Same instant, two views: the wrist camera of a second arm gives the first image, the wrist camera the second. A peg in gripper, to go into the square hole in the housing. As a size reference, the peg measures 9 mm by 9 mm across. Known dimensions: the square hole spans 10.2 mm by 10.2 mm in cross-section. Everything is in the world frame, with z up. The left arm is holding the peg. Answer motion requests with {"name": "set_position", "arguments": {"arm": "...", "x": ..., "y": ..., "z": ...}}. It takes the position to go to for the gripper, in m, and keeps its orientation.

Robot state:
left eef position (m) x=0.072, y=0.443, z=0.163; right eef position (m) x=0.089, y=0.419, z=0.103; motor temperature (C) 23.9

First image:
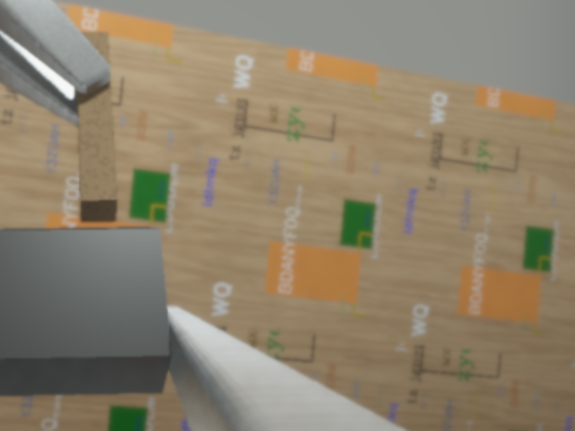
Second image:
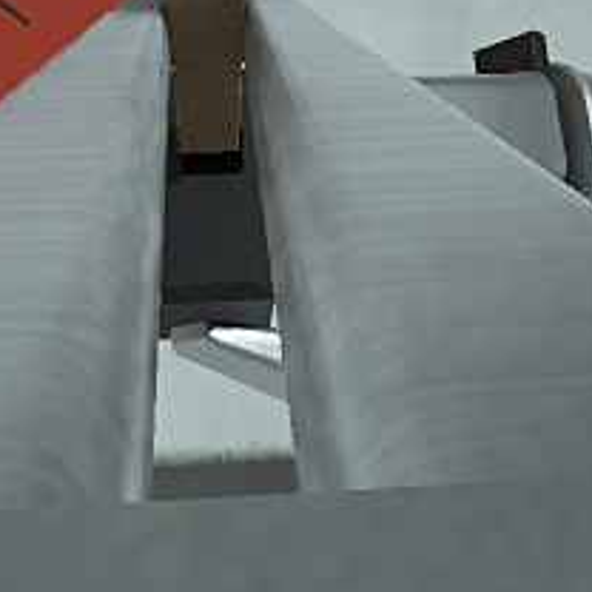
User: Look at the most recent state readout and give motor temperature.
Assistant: 23.9 C
